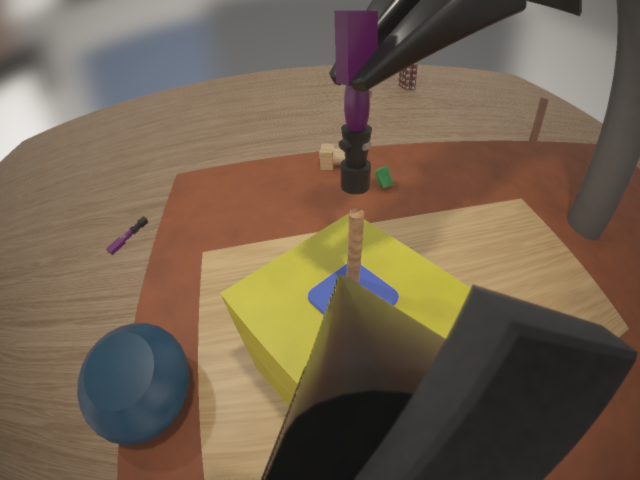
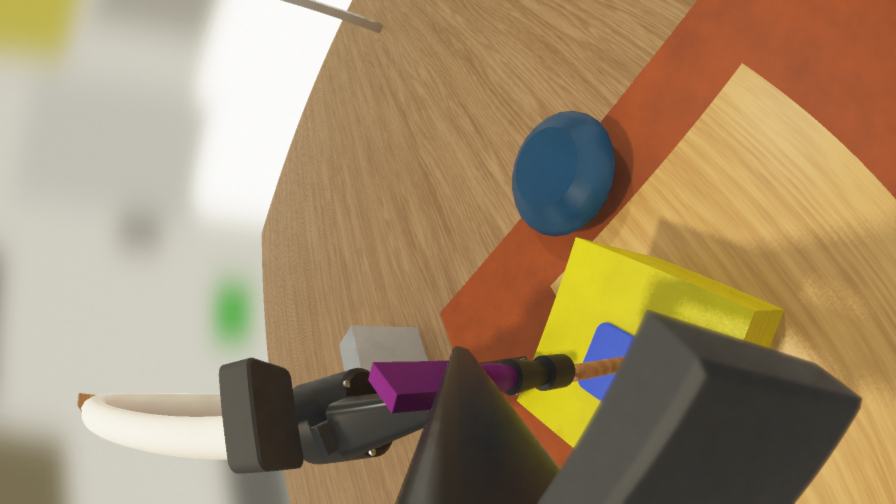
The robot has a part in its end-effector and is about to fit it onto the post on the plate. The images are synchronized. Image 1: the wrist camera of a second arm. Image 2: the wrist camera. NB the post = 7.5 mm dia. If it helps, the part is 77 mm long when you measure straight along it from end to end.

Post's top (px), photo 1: (356, 212)
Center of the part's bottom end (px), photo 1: (355, 186)
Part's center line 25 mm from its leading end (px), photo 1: (356, 136)
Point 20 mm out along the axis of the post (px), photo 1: (358, 175)
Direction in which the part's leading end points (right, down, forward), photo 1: [0.04, 0.73, 0.68]
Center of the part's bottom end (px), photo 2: (562, 370)
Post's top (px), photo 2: (571, 373)
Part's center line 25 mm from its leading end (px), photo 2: (517, 376)
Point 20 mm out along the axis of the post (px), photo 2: (540, 378)
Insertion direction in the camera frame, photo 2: [0.81, 0.12, 0.57]
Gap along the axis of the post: 11.3 mm
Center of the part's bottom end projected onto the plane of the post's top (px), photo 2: (579, 368)
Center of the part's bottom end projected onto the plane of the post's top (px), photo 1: (354, 206)
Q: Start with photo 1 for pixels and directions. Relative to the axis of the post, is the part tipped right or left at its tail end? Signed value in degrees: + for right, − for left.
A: 0
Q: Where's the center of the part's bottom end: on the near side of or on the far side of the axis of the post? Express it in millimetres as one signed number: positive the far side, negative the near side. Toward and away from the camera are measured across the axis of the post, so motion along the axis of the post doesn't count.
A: 4.3
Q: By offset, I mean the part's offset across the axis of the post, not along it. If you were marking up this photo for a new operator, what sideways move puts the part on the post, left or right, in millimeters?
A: Right, 1.3 mm
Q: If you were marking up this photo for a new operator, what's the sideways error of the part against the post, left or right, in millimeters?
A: Left, 1.3 mm
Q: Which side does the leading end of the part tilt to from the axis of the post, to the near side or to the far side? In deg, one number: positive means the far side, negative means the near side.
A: 0
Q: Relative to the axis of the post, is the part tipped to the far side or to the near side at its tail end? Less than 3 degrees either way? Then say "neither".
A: neither
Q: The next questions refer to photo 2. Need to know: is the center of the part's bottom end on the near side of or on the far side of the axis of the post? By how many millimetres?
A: Near side, 4.2 mm
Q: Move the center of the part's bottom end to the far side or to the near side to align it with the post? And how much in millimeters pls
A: Far side, 4.2 mm
